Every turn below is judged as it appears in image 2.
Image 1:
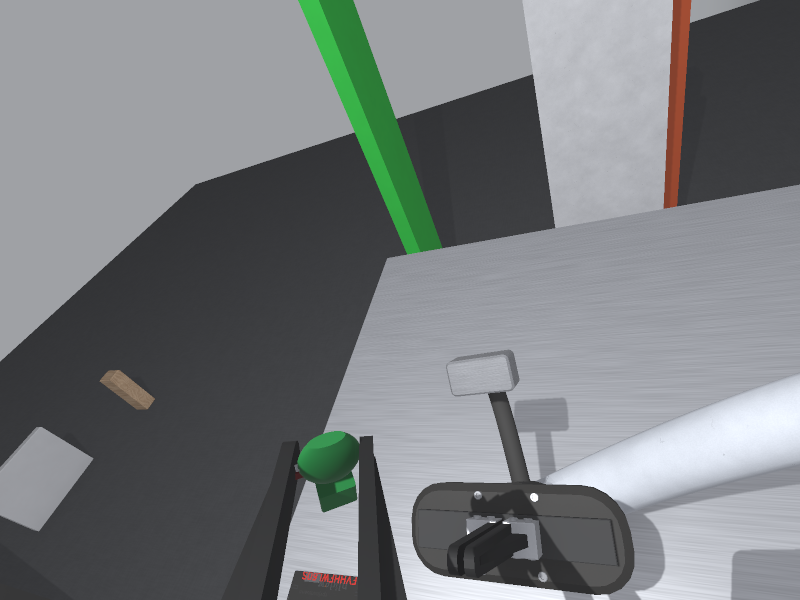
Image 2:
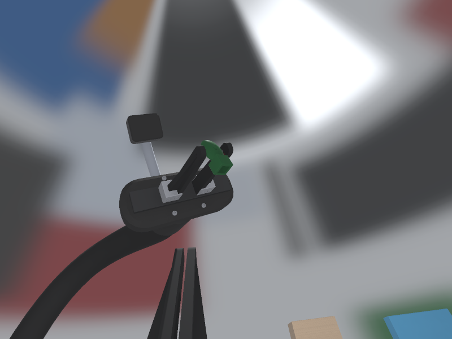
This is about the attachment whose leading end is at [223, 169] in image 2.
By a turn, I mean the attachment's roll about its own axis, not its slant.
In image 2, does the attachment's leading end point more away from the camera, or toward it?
toward
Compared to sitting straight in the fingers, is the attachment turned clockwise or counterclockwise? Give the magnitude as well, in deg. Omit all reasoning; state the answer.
clockwise, 17 deg
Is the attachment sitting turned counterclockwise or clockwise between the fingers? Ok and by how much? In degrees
clockwise, 17 deg
